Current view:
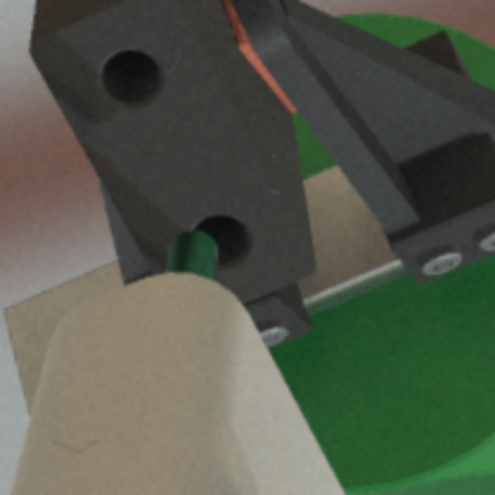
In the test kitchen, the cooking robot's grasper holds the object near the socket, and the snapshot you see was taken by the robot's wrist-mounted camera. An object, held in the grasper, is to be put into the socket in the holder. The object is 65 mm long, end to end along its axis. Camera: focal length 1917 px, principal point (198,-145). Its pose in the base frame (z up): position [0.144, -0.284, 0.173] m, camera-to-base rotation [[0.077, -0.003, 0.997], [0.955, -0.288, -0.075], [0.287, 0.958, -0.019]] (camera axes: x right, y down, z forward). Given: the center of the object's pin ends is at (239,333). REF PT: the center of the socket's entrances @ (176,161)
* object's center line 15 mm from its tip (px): (228,435)
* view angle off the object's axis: 34 degrees
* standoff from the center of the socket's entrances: 9.4 mm
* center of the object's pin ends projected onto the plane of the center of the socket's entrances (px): (234,277)
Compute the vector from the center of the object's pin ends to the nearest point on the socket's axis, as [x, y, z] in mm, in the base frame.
[-4.6, -1.6, -12.8]
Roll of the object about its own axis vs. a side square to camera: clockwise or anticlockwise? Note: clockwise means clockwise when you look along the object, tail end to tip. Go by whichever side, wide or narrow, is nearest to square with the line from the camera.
anticlockwise
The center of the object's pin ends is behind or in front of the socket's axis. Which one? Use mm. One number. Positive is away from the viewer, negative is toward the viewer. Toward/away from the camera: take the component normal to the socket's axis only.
+12.7
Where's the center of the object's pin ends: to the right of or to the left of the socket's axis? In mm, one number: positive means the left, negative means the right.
-4.9
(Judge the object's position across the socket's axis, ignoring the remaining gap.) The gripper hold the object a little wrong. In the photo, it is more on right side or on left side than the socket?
Right side
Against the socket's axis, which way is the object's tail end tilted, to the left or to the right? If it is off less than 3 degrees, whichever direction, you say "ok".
left
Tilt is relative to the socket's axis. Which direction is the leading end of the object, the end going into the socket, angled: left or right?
right
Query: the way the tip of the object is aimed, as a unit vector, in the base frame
[0.94, 0.10, -0.32]
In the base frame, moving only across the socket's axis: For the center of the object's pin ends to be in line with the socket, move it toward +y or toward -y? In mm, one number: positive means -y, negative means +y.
+1.6
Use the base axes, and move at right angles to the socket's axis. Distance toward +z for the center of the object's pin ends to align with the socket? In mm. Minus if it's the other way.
-12.8
